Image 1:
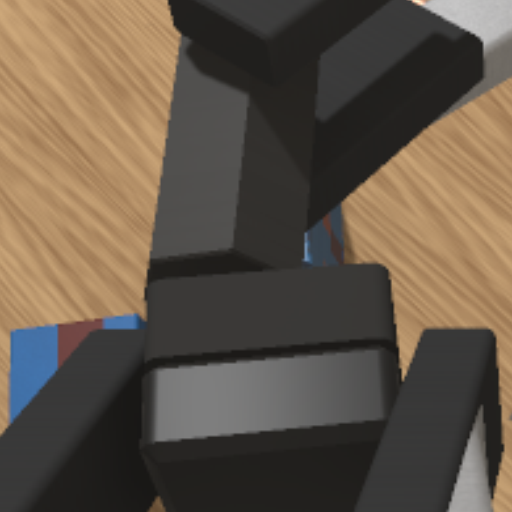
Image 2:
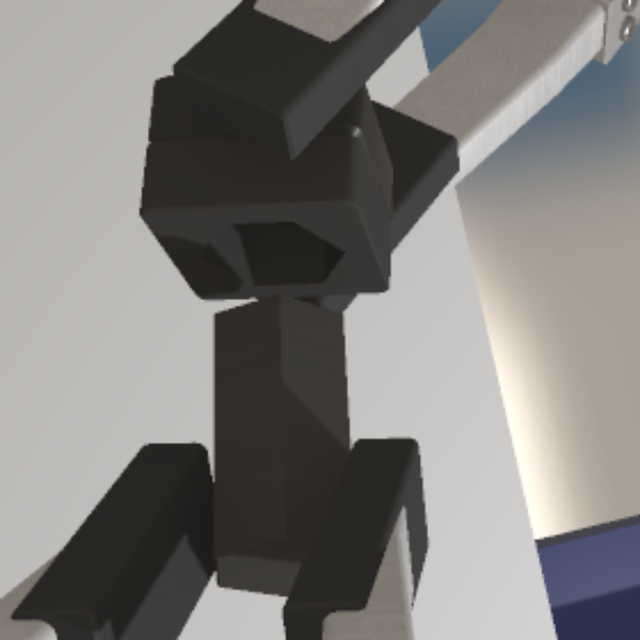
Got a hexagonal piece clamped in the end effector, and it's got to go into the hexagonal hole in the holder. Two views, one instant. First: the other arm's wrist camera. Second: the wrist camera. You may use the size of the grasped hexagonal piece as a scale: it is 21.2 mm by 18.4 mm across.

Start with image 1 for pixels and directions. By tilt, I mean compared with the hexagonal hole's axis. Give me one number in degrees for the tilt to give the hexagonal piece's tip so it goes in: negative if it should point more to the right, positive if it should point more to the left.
-5°

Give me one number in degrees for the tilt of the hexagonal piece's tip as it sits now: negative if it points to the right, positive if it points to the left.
+5°

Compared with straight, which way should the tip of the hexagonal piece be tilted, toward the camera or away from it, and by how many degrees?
Toward the camera, 7°

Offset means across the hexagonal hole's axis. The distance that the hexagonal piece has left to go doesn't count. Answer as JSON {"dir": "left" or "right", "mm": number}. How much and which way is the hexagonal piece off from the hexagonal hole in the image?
{"dir": "left", "mm": 8}
